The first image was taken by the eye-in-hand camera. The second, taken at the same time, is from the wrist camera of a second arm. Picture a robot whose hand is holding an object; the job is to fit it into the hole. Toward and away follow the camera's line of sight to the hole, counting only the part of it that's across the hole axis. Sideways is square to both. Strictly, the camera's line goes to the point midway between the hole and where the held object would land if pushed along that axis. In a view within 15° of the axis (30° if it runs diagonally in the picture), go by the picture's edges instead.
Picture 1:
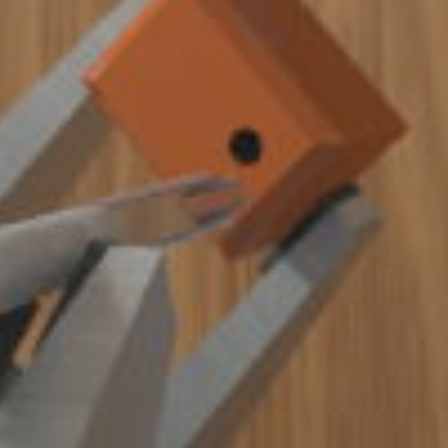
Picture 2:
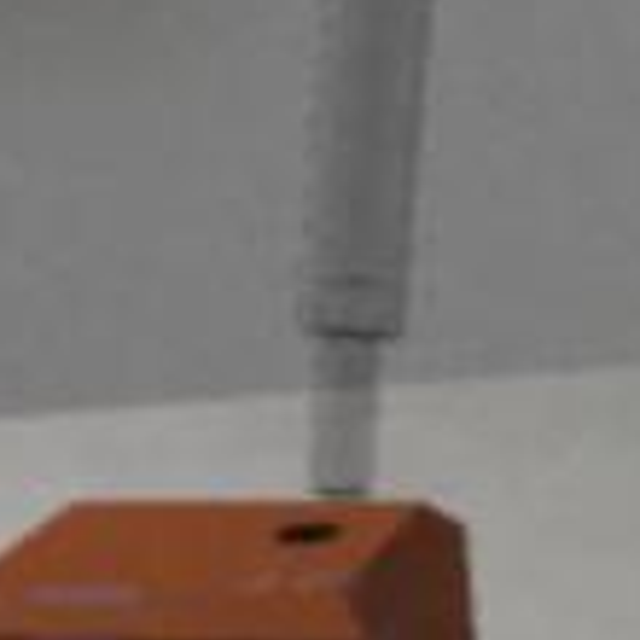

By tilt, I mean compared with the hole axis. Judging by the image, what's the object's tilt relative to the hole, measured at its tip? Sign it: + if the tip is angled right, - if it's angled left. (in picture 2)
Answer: -8°
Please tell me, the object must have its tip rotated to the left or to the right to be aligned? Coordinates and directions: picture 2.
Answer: To the right.
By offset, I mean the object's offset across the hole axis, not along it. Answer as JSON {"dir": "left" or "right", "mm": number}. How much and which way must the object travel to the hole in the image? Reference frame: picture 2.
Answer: {"dir": "left", "mm": 2}
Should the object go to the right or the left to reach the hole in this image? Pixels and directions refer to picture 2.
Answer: The left
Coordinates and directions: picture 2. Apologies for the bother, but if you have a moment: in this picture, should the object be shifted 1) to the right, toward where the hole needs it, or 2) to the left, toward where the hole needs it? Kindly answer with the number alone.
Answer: 2
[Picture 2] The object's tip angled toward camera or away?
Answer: toward
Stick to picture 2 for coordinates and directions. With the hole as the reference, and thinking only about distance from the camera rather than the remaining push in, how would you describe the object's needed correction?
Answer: Further from the camera
